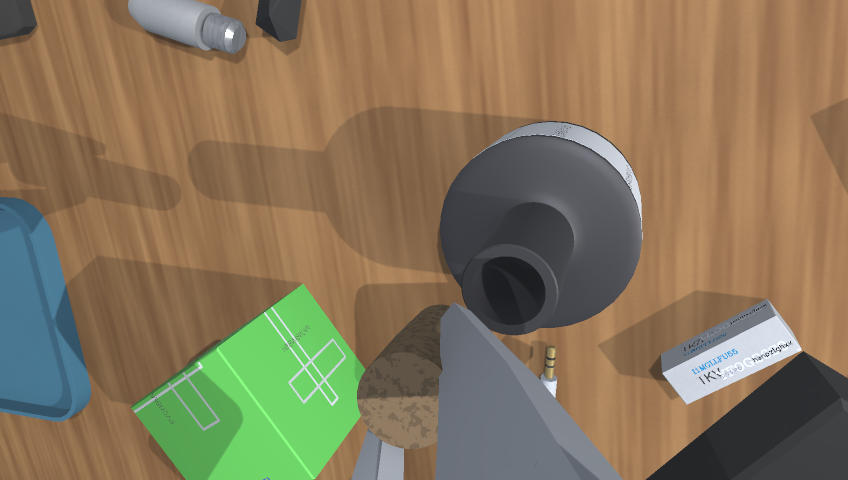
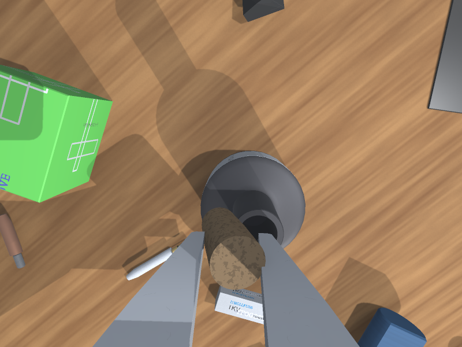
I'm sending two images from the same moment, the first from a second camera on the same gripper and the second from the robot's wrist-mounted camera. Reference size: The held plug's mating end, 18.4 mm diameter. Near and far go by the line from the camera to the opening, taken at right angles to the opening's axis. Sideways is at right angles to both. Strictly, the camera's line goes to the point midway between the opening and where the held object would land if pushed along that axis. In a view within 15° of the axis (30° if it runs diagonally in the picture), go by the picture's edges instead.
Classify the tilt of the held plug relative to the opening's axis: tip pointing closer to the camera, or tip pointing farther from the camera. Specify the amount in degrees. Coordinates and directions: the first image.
farther, 11°
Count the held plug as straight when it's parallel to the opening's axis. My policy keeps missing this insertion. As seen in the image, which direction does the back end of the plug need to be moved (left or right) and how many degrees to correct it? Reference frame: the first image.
Left, 2 degrees
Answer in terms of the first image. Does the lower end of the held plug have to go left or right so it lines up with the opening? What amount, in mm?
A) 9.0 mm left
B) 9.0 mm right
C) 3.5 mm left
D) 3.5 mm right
B
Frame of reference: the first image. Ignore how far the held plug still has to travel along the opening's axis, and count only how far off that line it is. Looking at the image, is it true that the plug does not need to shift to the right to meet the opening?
No
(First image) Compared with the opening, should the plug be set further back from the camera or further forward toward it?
Further forward
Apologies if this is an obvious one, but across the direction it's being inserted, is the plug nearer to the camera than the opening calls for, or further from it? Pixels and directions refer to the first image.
further
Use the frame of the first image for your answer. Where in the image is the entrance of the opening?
[508, 291]
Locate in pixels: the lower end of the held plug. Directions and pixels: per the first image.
[441, 334]
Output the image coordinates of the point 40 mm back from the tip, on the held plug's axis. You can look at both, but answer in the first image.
[407, 397]
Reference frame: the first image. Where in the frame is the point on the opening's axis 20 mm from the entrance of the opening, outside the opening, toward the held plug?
[491, 324]
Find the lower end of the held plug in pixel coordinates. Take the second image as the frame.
[219, 224]
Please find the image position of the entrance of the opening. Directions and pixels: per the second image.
[258, 234]
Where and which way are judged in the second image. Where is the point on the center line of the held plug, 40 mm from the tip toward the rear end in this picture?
[236, 260]
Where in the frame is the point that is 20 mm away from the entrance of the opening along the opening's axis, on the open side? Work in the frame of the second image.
[261, 250]
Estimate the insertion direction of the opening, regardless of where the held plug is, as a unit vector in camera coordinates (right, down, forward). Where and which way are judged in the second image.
[0.01, -0.16, 0.99]
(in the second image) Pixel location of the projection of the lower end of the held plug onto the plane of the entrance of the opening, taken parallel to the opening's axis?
[219, 220]
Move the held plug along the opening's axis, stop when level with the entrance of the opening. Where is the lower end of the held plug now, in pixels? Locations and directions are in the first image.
[448, 324]
